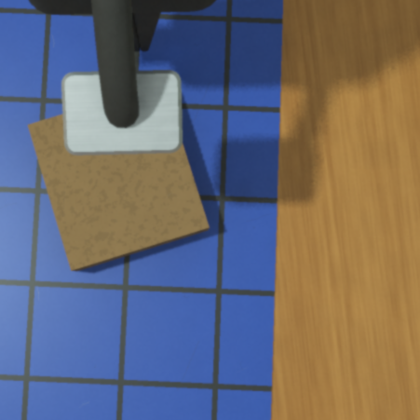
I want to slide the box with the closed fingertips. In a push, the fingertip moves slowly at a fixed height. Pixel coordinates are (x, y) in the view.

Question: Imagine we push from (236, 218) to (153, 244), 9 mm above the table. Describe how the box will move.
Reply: It slides, and turns clockwise by about 30° (seen from above).
